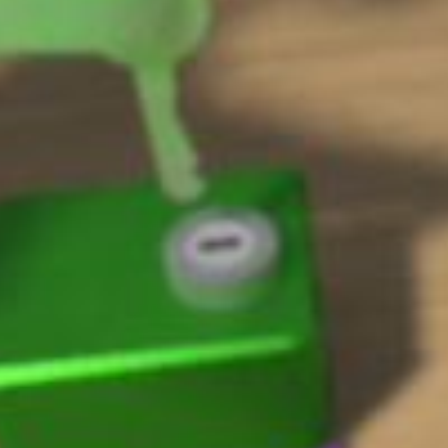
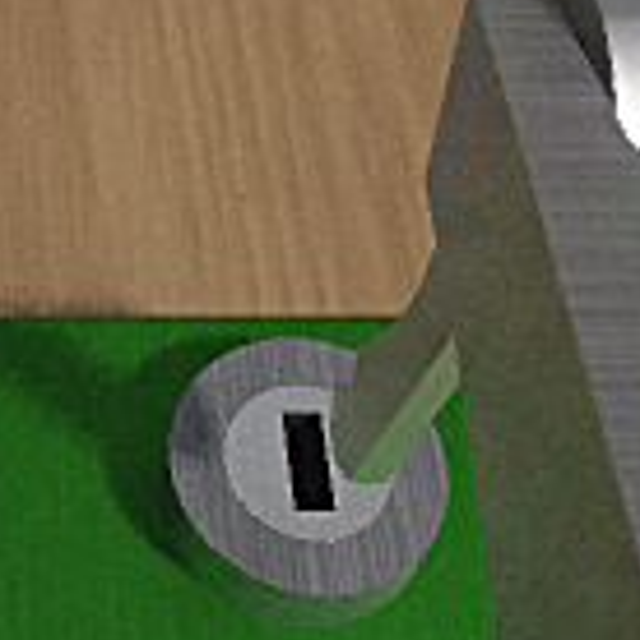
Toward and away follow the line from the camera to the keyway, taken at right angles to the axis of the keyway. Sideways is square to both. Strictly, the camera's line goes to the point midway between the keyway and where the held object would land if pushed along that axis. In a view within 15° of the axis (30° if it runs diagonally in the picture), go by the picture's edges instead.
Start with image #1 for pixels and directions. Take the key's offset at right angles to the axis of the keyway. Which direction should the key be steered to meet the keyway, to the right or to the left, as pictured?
It should be steered to the right.

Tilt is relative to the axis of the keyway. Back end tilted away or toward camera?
toward

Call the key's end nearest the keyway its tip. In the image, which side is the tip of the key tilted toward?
Right

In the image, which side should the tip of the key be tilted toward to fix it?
Left
